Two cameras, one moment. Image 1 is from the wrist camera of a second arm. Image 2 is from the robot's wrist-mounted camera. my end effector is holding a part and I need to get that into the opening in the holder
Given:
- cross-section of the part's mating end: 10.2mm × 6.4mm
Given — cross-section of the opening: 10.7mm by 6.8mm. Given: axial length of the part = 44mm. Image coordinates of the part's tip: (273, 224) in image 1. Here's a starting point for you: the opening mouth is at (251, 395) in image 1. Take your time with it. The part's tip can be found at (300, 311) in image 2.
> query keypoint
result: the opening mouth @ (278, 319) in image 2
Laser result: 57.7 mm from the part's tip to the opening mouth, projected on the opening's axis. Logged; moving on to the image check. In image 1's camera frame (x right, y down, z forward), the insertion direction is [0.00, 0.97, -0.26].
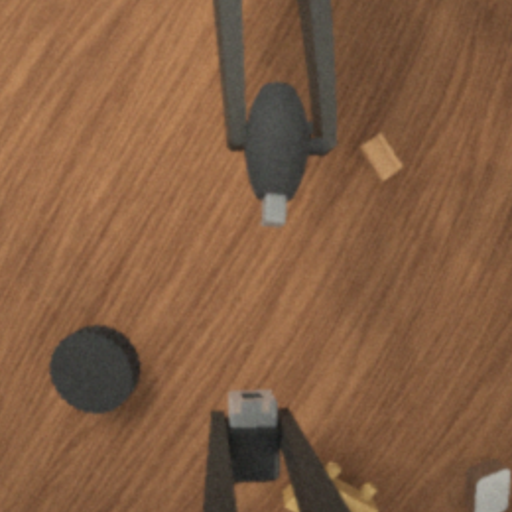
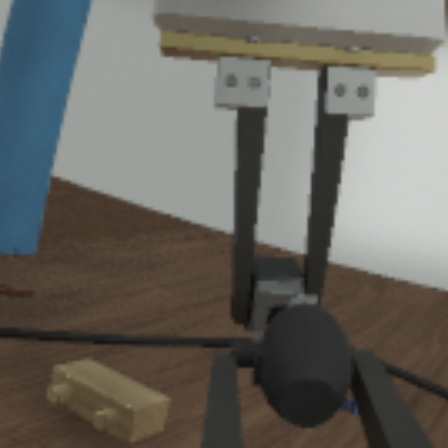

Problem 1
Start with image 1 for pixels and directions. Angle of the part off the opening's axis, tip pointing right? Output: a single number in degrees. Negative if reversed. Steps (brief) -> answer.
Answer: Tip at (273, 224)
30 mm back along its center line: (276, 131)
If it were straight, that would be at (269, 130)
The difference has a component of 7.0 px right
At about 3.13 px/mm, that's 7.0 / 3.13 = 2.2 mm
Its tail end leans asin(2.2 / 30) = 4° that way, so its tip points left
Answer: -4
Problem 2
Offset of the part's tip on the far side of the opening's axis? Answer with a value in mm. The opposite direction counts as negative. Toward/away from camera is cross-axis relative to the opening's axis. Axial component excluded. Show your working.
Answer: Image 1: tip at (273, 224), opening at (251, 395)
Image 2: tip at (300, 311), opening at (278, 319)
Let g be the gap along the axis, d the offset away from image 1's camera, and s the offset to the right in image 1
s ≈ 7.4 mm
In image 1 it looks 50.2 mm out along the axis: 0.98 g + 0.21 d = 50.2
In image 2 it looks -0.8 mm out along the axis: 0.45 g + 0.81 d - 0.37 s = -0.8
Solving: g = 57.6 mm, d = -29.6 mm
Answer: -29.6
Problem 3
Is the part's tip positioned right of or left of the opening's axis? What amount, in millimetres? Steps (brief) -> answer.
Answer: Tip at (273, 224), opening at (251, 395)
Gap along the axis ≈ 57.7 mm
Pushed straight in, it lands at (274, 415)
Its miss has a component of 22.7 px right
Scale that way ≈ 3.06 px/mm
Offset = 22.7 / 3.06 = 7.4 mm
Answer: 7.4 mm right
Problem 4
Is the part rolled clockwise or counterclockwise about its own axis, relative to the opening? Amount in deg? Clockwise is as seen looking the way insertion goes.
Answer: 1 degree counterclockwise
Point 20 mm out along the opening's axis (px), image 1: (252, 341)
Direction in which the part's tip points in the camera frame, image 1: [-0.08, 0.96, -0.26]
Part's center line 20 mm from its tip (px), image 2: (303, 348)
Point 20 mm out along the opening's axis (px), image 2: (283, 347)
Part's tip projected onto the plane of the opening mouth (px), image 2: (279, 234)
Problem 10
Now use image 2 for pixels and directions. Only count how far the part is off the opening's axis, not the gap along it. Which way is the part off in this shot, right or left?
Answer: It's off to the right.
